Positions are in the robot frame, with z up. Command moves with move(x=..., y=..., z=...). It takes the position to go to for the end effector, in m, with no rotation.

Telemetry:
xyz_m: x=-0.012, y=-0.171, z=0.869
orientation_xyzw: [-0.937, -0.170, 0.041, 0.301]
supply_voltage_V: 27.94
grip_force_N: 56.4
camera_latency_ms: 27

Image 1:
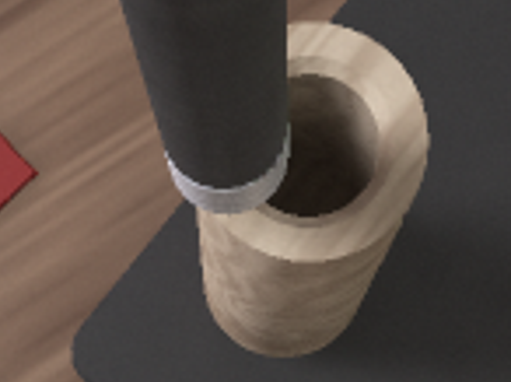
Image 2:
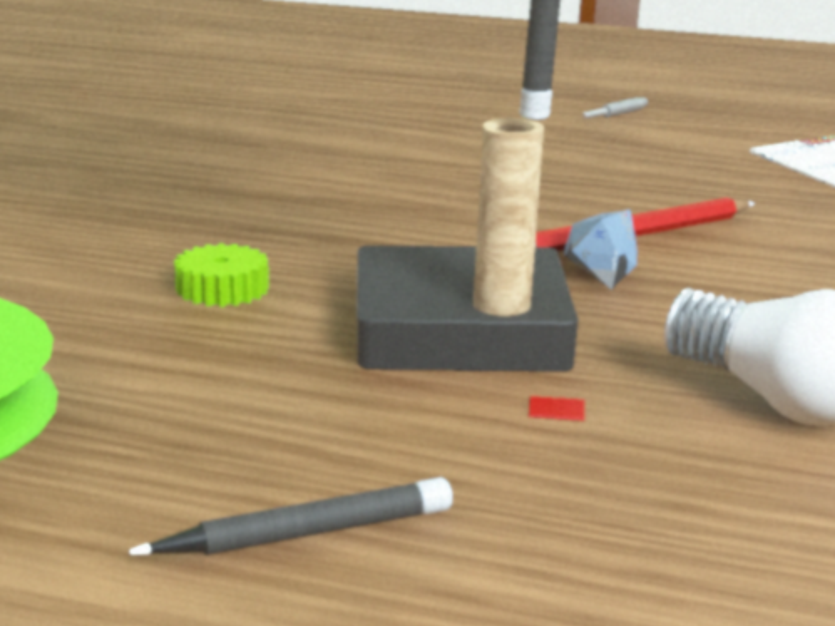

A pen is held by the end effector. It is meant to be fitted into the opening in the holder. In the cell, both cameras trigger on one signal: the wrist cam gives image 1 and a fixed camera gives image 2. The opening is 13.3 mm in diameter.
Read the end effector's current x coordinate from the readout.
-0.012 m
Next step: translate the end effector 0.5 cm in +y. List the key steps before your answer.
Now at x=-0.012, y=-0.171, z=0.869
Move by x=0.000, y=0.005, z=0.000
x: -0.012 + 0.000 = -0.012
y: -0.171 + 0.005 = -0.166
z: 0.869 + 0.000 = 0.869
=> move(x=-0.012, y=-0.166, z=0.869)
